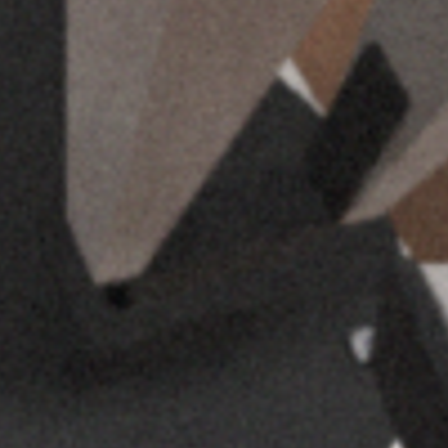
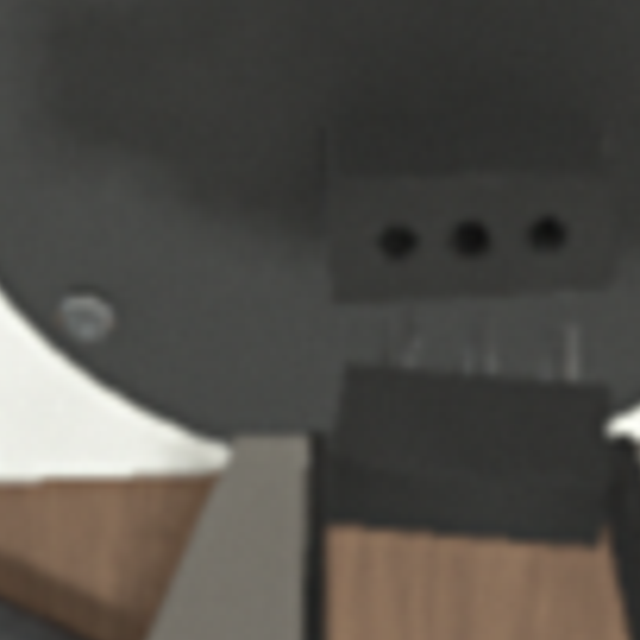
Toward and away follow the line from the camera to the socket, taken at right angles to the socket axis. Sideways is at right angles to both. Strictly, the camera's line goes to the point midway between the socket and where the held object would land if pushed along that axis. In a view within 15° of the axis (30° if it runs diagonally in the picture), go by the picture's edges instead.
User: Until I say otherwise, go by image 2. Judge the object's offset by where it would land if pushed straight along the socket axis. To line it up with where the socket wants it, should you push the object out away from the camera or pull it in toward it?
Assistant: Pull in

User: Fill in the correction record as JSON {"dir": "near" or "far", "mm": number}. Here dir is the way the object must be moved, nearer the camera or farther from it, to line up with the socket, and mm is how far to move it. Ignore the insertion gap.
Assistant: {"dir": "near", "mm": 4.9}

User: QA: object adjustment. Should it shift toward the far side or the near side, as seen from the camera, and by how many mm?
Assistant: Near side, 4.9 mm

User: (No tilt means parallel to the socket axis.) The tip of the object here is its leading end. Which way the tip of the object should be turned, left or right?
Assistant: It should be turned to the left.

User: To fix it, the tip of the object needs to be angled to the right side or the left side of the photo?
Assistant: It needs to be angled to the left side.

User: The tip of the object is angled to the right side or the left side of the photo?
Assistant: It is angled to the right side.

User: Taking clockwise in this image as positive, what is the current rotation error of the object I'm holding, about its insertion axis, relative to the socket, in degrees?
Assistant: +4°

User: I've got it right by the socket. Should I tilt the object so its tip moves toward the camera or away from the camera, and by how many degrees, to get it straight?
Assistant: Tip away from the camera, 6°
